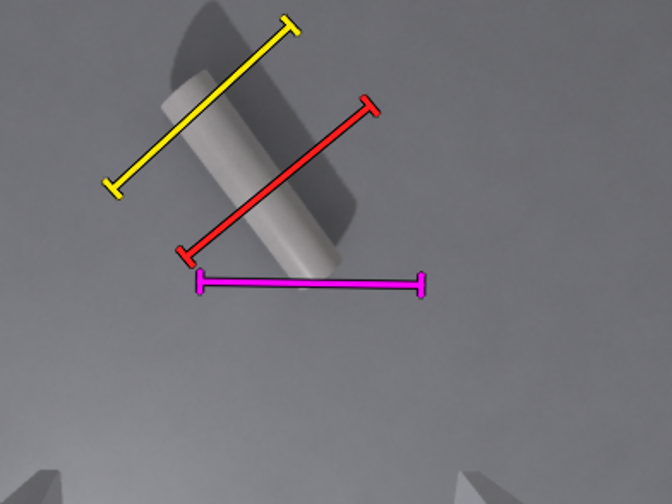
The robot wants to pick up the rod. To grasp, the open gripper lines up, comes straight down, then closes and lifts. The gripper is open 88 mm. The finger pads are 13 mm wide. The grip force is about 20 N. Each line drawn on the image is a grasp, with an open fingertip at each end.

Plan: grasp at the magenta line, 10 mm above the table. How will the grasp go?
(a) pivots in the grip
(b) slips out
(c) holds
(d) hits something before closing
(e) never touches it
b
